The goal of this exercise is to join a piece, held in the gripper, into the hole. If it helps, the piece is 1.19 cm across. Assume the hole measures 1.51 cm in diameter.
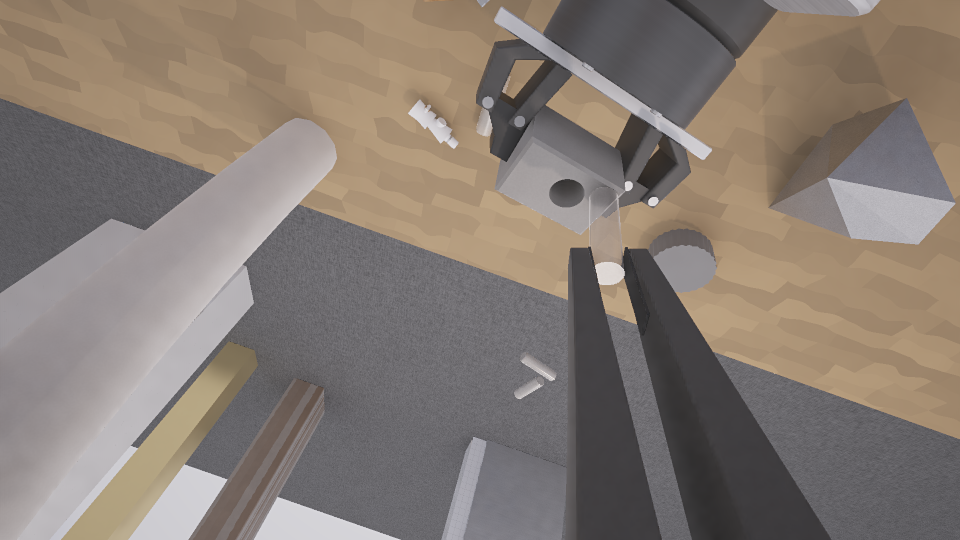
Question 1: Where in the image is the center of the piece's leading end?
(603, 197)
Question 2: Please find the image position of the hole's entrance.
(566, 193)
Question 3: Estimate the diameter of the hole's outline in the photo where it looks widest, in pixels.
36
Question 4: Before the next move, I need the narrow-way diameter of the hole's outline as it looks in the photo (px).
28
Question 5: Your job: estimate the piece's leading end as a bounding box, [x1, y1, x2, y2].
[590, 186, 616, 207]
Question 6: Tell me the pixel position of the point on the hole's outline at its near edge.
(565, 179)
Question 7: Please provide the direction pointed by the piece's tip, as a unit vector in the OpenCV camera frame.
[0.15, -0.72, 0.68]
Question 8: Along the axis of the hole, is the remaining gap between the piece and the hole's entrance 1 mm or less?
Yes
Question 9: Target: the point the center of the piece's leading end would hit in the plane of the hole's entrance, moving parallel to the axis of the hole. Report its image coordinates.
(603, 196)
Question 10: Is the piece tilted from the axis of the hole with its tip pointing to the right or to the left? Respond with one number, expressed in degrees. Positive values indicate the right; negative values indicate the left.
1
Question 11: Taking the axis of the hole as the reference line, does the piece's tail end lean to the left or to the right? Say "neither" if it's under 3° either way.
neither
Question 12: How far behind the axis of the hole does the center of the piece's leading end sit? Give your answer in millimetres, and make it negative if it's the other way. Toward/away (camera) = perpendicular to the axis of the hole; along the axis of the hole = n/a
2.9
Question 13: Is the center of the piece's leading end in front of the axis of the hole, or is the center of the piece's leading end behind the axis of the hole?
Behind
